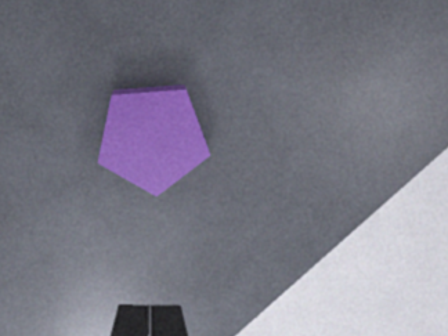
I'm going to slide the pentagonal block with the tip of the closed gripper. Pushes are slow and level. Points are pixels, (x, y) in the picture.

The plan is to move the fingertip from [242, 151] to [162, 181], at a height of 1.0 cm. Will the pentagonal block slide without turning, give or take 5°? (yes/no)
no
